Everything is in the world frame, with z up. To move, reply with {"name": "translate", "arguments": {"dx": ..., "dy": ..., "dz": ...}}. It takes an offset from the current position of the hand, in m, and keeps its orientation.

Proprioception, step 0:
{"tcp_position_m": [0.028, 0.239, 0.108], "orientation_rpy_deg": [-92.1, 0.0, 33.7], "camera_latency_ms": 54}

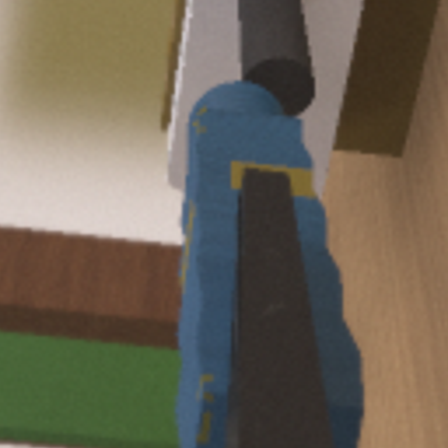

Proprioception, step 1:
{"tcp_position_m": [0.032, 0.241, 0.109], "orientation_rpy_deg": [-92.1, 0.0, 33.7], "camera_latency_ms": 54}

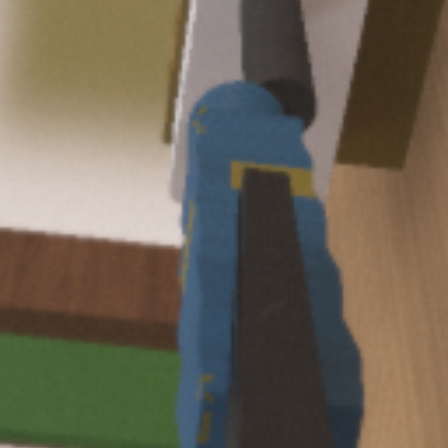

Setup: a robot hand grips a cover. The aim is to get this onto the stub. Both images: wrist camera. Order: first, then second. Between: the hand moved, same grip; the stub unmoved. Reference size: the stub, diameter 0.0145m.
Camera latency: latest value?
54 ms
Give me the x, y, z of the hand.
[0.032, 0.241, 0.109]
